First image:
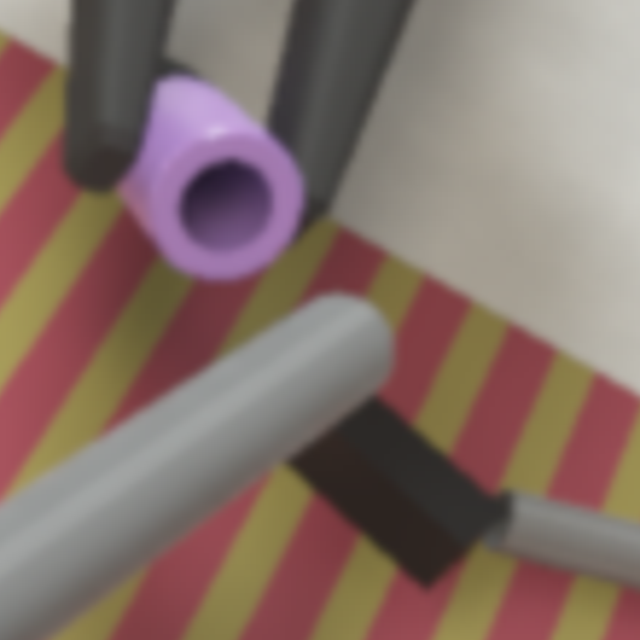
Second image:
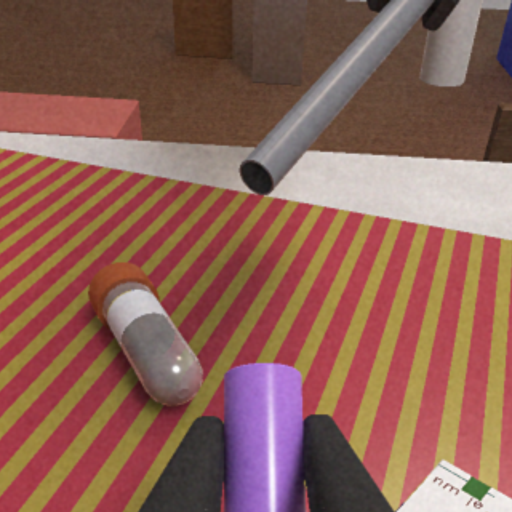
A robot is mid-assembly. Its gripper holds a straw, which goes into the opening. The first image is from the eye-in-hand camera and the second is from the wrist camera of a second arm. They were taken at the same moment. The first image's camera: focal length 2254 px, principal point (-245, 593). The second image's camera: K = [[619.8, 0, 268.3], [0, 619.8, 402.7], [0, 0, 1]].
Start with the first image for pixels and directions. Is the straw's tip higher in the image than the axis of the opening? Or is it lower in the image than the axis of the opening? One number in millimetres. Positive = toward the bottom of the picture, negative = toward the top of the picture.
1

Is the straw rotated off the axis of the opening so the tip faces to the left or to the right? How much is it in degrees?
35 degrees right

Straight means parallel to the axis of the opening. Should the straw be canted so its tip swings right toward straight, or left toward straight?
Left

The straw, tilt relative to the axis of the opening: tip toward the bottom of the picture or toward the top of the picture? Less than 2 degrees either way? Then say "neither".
neither

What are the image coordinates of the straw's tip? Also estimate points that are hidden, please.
(340, 348)

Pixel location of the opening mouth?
(226, 205)

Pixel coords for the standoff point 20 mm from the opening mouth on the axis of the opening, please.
(266, 250)

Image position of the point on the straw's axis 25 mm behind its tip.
(227, 428)

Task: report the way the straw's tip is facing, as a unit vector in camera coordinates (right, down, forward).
[0.56, -0.34, 0.76]

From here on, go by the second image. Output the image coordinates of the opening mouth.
(262, 375)

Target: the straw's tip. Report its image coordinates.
(256, 177)

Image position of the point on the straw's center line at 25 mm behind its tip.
(307, 120)

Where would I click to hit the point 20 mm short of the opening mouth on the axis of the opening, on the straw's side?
(260, 290)

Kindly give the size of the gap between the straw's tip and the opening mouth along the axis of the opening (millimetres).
50

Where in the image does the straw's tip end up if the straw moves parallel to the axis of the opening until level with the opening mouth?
(259, 377)

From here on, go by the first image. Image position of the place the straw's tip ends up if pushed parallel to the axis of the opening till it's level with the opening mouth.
(226, 218)

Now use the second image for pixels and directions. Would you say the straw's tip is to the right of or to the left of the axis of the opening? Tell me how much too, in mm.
1 mm left
